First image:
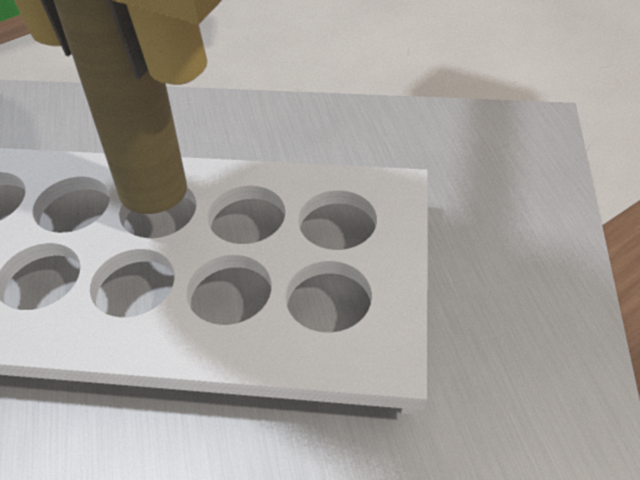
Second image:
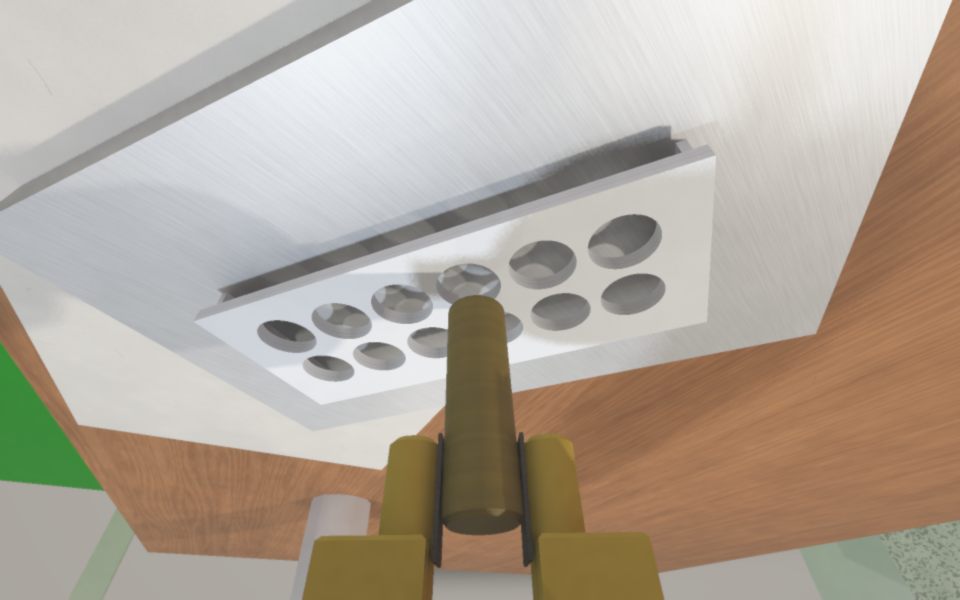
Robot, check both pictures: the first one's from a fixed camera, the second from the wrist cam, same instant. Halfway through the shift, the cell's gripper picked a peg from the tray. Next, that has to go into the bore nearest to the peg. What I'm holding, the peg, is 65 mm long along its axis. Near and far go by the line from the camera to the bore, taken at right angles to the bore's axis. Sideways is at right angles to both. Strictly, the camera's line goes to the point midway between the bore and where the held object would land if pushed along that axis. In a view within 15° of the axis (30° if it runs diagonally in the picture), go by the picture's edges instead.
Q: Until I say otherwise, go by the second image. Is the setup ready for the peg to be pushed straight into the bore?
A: Not yet. Tilt the peg's back end 2.0° further from the camera, pivoting on its tip. Move the peg 3 mm to the left and 2 mm nearer to the camera. Then guide it straight in.
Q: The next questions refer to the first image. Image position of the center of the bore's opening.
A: (157, 208)
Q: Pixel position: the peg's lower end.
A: (153, 192)
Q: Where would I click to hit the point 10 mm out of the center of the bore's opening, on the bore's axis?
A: (150, 185)
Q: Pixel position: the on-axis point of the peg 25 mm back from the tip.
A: (135, 122)
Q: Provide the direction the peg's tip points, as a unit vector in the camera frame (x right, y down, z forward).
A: [0.00, 0.65, 0.76]
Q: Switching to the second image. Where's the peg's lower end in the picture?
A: (476, 311)
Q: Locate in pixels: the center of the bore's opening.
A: (468, 286)
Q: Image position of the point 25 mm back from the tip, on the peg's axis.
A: (478, 375)
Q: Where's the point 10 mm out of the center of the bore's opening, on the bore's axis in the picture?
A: (468, 308)
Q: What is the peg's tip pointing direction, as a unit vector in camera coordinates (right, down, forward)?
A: [-0.03, -0.73, 0.68]
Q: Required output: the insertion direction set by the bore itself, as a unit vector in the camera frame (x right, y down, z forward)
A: [-0.01, -0.76, 0.66]
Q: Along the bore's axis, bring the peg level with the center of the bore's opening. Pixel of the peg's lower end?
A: (476, 290)
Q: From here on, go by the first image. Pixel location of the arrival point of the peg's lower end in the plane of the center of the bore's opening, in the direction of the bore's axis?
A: (161, 215)
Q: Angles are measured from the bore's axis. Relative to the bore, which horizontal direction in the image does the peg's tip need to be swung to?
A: Right
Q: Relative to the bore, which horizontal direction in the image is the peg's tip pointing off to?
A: Left
